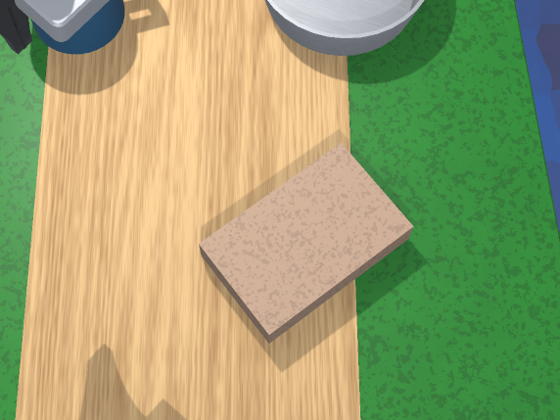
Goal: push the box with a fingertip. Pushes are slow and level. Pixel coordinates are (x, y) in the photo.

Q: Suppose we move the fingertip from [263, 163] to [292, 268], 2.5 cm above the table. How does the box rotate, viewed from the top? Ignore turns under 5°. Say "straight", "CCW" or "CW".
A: CCW

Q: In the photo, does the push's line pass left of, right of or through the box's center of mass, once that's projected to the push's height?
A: Left of it

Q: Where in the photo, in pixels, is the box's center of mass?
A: [305, 241]

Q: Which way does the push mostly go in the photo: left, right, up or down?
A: down
